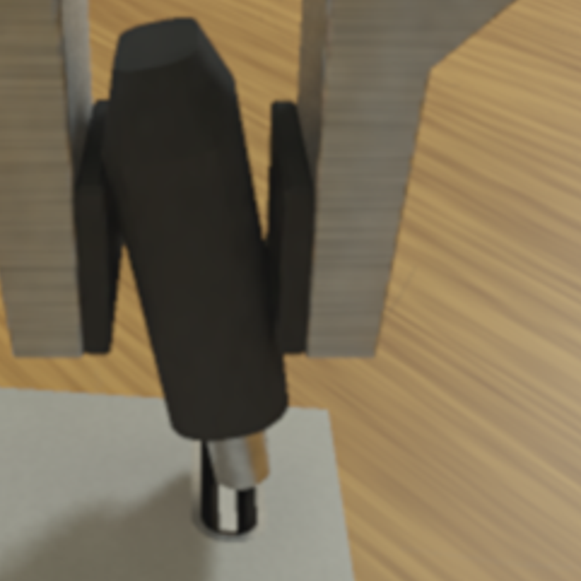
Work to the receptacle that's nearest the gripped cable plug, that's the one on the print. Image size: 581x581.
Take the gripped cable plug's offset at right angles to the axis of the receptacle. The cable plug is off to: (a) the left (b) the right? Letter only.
b
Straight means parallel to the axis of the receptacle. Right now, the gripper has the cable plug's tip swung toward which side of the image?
Right
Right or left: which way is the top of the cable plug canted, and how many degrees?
Left, 16.2 degrees
